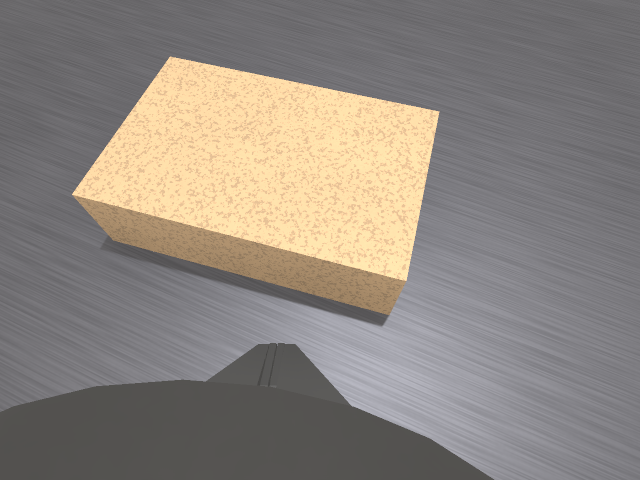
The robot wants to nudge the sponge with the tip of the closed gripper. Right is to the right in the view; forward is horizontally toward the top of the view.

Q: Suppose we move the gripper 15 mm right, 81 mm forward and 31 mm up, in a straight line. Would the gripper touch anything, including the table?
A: Yes.

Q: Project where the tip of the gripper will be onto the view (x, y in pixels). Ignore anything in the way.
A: (332, 57)

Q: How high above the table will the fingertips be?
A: 37 mm
